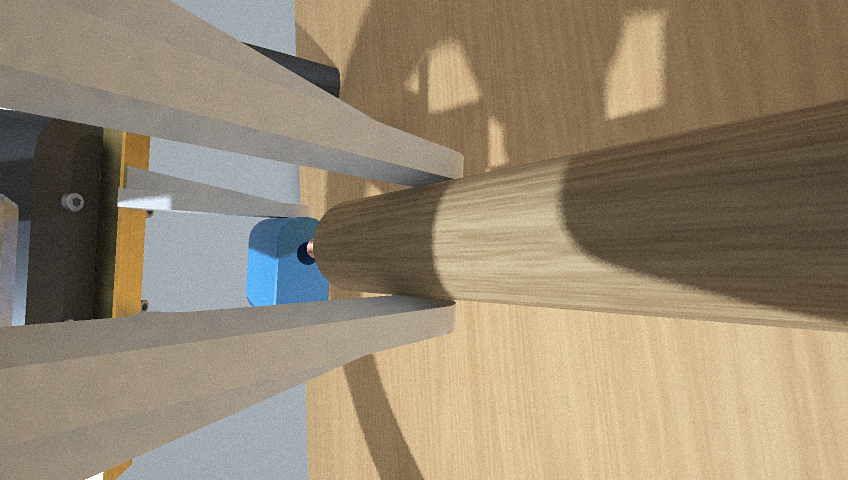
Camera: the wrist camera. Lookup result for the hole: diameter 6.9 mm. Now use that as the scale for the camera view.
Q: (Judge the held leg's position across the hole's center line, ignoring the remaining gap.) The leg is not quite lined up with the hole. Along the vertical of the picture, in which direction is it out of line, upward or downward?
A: Upward
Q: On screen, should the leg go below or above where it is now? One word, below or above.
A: below
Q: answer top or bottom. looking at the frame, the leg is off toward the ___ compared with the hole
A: top
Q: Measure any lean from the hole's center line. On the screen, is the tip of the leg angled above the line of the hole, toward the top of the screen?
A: No
